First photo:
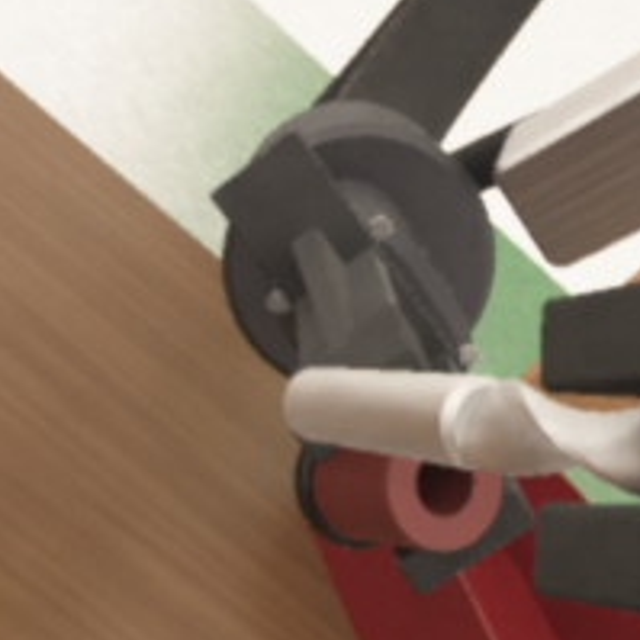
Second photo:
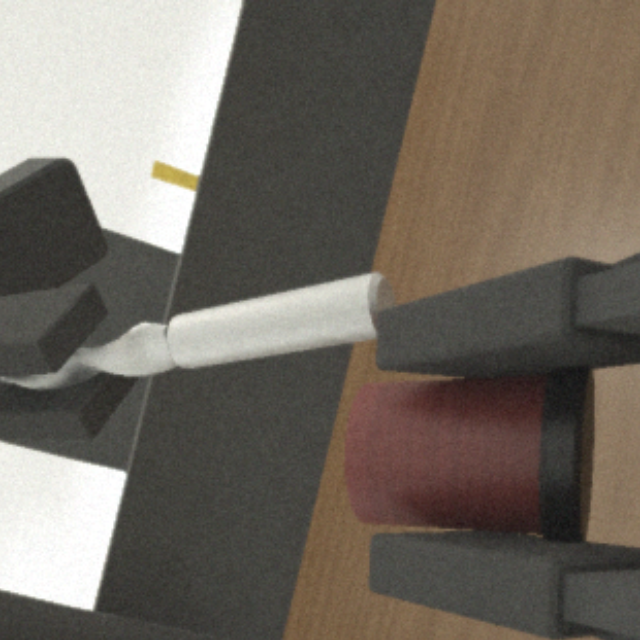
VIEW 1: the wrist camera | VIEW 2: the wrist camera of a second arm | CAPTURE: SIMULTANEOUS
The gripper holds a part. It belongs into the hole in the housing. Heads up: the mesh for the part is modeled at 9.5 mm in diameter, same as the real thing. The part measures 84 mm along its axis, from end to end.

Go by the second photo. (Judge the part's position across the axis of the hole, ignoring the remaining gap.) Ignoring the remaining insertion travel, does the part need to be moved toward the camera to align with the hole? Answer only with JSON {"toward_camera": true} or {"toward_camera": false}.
{"toward_camera": true}
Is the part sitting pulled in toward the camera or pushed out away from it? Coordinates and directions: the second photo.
Pushed out away from the camera, 12.0 mm.
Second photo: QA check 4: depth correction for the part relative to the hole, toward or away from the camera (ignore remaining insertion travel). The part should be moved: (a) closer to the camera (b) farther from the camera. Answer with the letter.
a
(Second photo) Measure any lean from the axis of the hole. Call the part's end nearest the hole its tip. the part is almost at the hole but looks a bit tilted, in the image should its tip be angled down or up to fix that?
its tip should be angled down.
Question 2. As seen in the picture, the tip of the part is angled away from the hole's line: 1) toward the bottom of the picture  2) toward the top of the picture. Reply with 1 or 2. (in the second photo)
2
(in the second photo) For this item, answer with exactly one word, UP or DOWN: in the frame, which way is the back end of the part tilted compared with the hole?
DOWN
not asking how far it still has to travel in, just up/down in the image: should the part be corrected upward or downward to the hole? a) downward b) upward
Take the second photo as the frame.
a
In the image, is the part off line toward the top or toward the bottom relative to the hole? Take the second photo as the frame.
Toward the top
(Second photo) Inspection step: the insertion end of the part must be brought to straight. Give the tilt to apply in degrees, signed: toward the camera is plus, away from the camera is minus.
-3°
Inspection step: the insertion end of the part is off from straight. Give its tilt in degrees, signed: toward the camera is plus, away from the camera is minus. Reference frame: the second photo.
3°
